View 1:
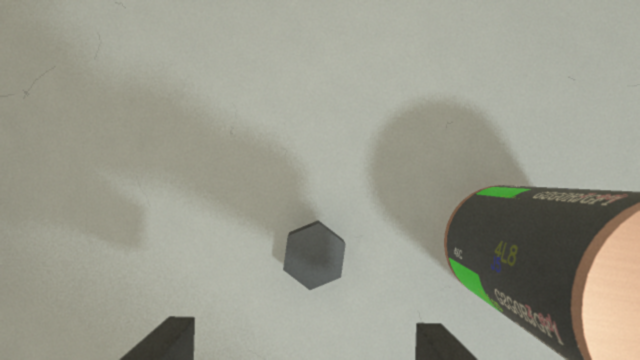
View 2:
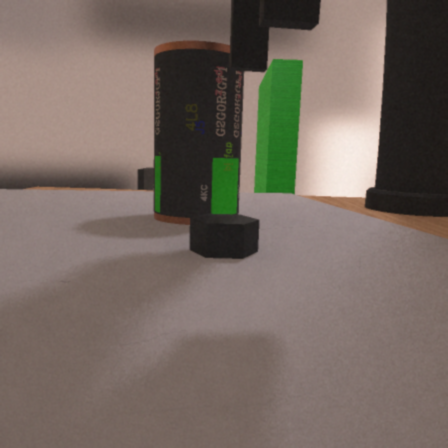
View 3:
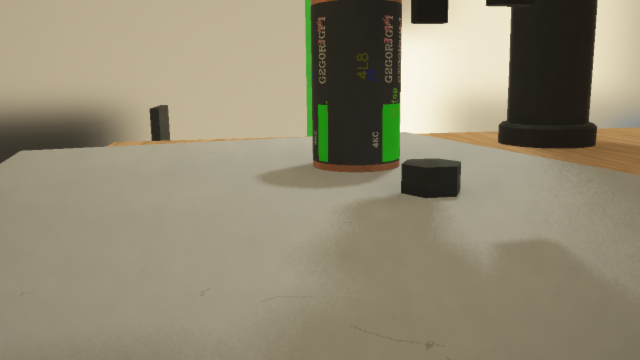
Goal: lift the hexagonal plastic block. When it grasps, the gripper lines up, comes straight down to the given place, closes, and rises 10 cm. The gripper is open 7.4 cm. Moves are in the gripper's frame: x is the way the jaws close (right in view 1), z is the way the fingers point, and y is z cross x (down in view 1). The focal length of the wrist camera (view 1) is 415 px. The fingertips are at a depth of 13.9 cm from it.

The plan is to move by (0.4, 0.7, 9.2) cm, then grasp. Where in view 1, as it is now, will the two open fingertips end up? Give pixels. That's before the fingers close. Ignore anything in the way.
(247, 291) and (380, 295)

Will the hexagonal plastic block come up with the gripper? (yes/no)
no
